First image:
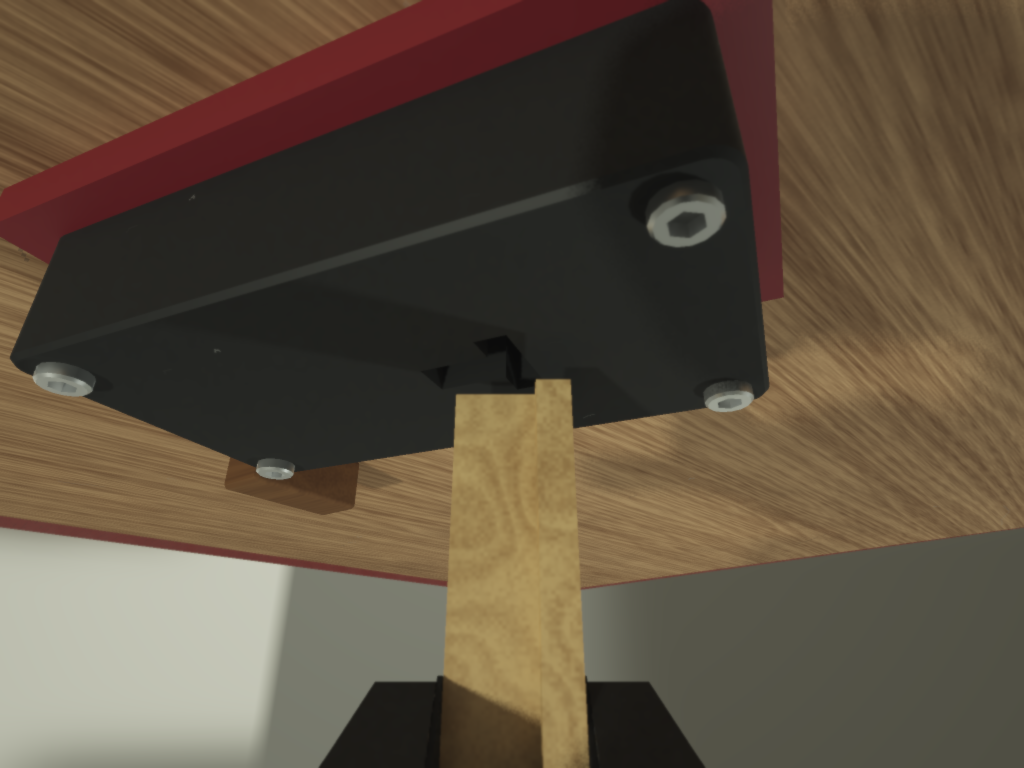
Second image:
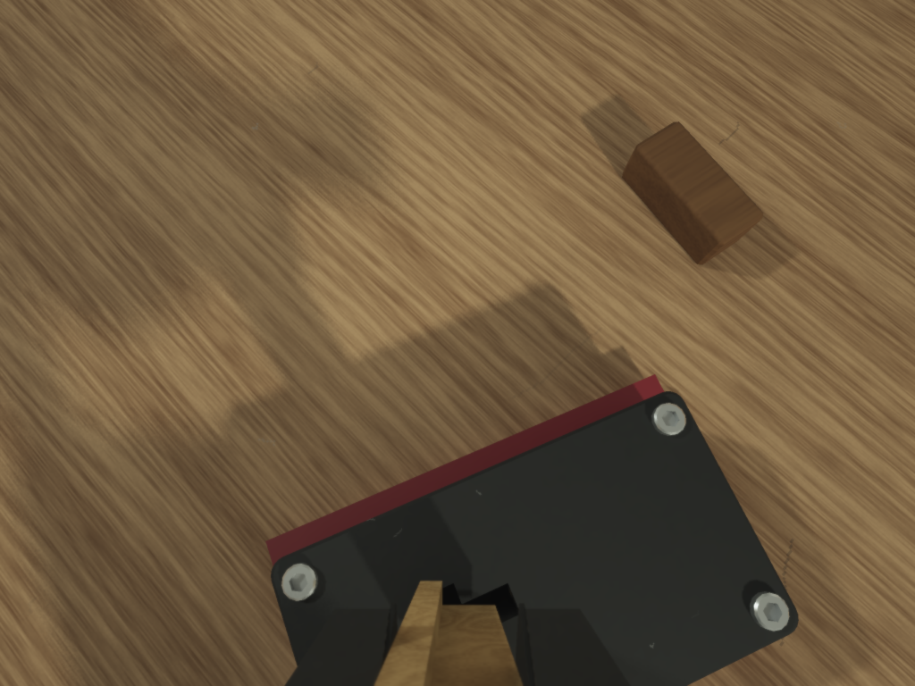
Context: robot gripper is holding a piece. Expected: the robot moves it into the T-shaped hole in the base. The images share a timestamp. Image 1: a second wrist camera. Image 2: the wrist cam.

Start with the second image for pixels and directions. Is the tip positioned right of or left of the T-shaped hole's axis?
Left
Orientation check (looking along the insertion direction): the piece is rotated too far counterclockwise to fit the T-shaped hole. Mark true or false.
False
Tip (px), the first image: (511, 404)
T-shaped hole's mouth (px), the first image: (478, 371)
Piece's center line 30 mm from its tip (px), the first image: (511, 666)
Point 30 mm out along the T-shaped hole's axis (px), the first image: (471, 617)
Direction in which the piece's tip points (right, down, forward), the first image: [0.00, -0.89, 0.45]
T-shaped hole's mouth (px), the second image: (480, 613)
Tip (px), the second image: (457, 622)
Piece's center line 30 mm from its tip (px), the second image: (457, 674)
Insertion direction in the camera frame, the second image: [0.00, 0.27, 0.96]
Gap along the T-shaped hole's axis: 5 mm
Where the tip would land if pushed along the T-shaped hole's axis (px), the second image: (457, 616)
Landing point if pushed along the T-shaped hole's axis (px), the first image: (511, 369)
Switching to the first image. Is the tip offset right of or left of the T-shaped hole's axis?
Right
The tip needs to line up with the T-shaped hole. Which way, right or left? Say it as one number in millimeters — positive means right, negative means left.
-4
